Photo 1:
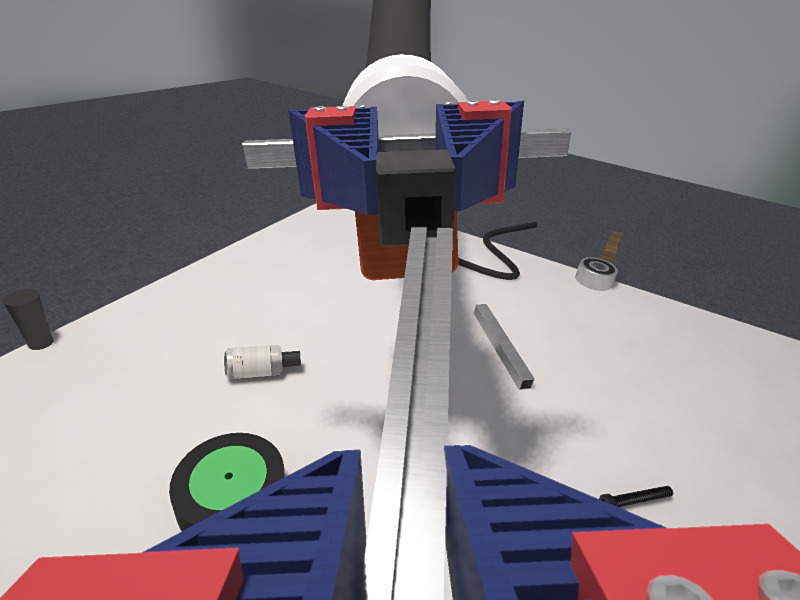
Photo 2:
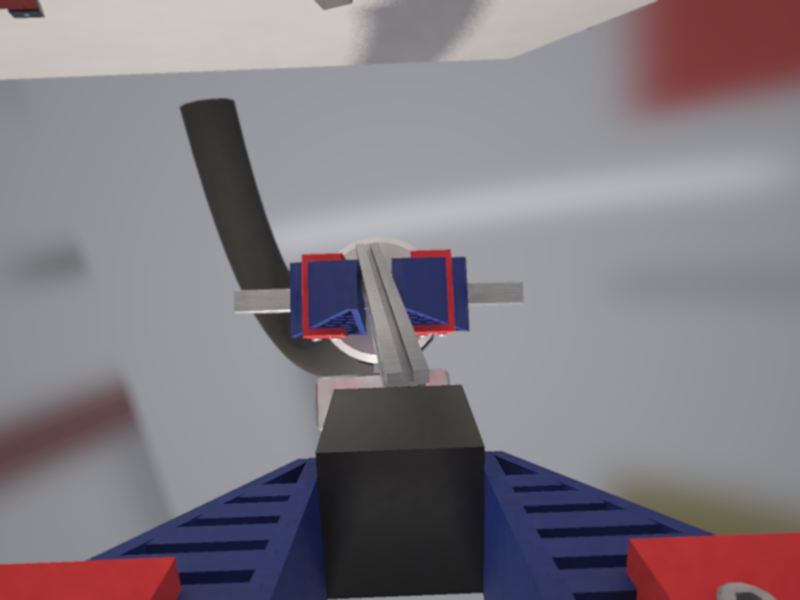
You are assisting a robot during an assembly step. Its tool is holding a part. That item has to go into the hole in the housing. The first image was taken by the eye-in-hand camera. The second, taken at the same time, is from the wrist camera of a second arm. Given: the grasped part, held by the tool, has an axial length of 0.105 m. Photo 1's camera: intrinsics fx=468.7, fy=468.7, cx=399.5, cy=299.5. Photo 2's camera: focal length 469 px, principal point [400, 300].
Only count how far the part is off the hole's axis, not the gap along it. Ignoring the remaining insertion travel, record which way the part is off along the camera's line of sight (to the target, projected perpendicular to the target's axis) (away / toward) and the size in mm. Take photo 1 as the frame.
Toward, 1.6 mm
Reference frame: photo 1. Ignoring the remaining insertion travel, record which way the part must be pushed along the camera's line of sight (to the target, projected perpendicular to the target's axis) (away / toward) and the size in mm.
Away, 1.6 mm
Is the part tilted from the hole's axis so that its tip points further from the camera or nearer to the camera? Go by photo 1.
Nearer
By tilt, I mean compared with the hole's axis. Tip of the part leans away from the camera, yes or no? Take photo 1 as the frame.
No
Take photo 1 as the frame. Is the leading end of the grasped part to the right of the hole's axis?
Yes
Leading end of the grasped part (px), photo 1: [431, 244]
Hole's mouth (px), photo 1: [423, 214]
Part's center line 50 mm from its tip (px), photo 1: [418, 417]
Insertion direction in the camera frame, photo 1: [-0.03, -0.53, 0.85]
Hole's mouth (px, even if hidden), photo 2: [411, 436]
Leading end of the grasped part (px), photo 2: [408, 389]
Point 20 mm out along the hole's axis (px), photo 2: [407, 391]
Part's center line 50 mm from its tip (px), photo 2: [382, 304]
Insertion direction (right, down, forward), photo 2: [0.02, 0.22, -0.98]
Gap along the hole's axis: 24.9 mm
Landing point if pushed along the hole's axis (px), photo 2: [413, 445]
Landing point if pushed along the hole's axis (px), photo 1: [424, 208]
